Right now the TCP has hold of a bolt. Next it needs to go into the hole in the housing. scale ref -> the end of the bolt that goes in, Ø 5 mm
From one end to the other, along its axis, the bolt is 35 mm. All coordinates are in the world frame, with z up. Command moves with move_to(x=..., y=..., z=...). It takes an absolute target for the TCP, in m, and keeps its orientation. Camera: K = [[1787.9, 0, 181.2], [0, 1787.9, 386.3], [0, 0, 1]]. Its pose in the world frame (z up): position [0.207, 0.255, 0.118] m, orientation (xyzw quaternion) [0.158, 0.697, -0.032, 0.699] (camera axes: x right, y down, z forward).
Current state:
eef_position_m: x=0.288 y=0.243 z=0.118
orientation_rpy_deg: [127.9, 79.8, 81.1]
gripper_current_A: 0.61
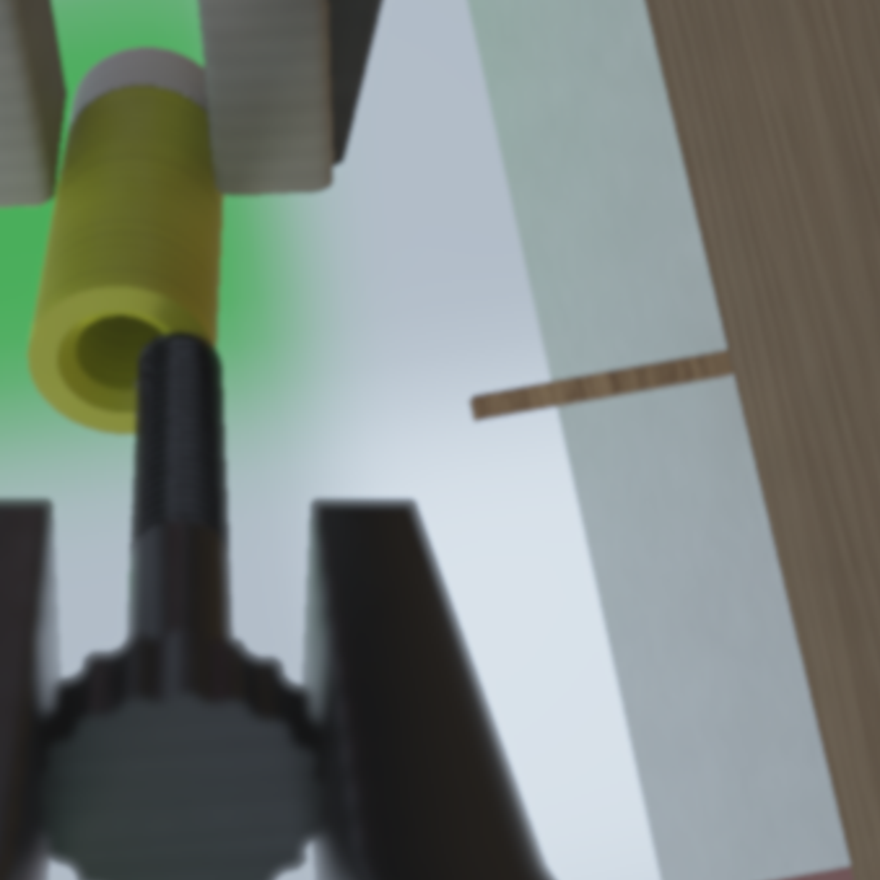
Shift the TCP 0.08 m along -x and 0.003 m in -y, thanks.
move_to(x=0.208, y=0.240, z=0.118)
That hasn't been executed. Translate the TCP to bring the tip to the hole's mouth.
move_to(x=0.290, y=0.242, z=0.121)
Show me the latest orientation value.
[127.9, 79.8, 81.1]
